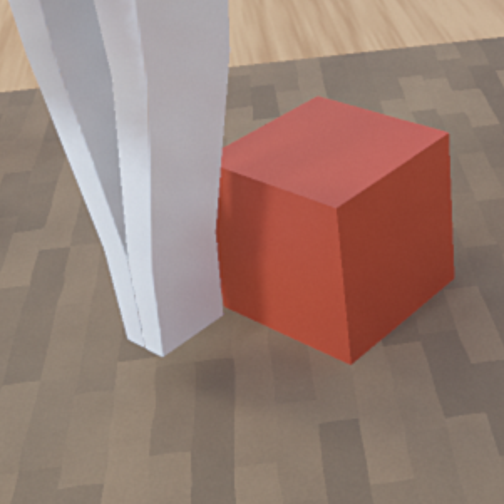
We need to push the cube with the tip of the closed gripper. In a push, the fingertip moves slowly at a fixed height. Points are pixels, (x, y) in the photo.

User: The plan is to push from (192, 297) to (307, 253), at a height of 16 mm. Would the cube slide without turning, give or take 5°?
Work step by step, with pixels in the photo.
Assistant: In the photo, it goes mostly right.
The center of mass is at (333, 221). Projected to the push's height, it's at (335, 241).
The push's line passes through the center of mass.
Pushing right, through the center of mass, slides it with almost no turn.
Answer: Yes
